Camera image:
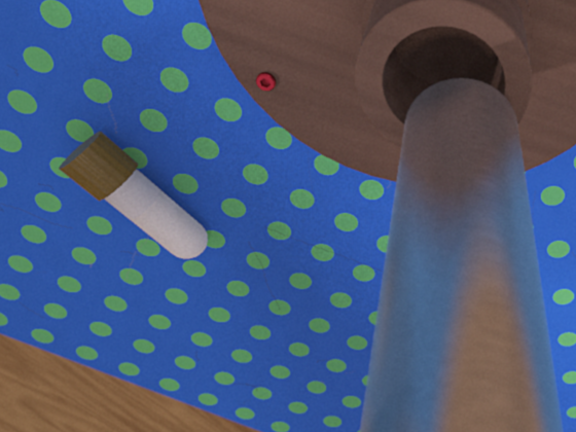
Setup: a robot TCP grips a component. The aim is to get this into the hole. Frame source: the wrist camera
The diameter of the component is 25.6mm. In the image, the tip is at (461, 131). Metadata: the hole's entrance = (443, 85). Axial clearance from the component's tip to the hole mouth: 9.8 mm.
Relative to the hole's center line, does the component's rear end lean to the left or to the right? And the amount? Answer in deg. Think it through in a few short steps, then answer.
Tip at (461, 131)
50 mm back along its center line: (461, 269)
If it were straight, that would be at (458, 281)
The difference has a component of 2.5 px to the right
At about 5.94 px/mm, that's 2.5 / 5.94 = 0.4 mm
Its rear end leans asin(0.4 / 50) = 0° that way
So: 0°
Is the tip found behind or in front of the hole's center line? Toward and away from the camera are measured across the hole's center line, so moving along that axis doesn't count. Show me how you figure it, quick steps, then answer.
Tip at (461, 131), hole at (443, 85)
Gap along the axis ≈ 9.8 mm
Pushed straight in, it lands at (461, 110)
Its miss has a component of 24.0 px away from the viewer
Scale that way ≈ 3.84 px/mm
Offset = 24.0 / 3.84 = 6.2 mm
So: behind
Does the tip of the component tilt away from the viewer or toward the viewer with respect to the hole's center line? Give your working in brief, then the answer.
If it were straight, the component would be seen about 30° from end-on
It's seen about 27° from end-on
Its rear end leans 30 - 27 = 3° toward the viewer, so its tip points away from the viewer
So: away
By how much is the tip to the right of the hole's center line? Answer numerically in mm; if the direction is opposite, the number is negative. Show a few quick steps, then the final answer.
Tip at (461, 131), hole at (443, 85)
Gap along the axis ≈ 9.8 mm
Pushed straight in, it lands at (461, 110)
Its miss has a component of 19.0 px to the right
Scale that way ≈ 4.27 px/mm
Offset = 19.0 / 4.27 = 4.4 mm
So: 4.4
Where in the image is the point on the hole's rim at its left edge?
(382, 82)
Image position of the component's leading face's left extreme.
(404, 128)
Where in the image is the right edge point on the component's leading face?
(517, 134)
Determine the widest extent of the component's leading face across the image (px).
113
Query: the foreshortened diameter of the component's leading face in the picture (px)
101
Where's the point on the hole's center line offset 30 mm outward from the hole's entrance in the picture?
(439, 154)
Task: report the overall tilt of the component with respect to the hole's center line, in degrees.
3
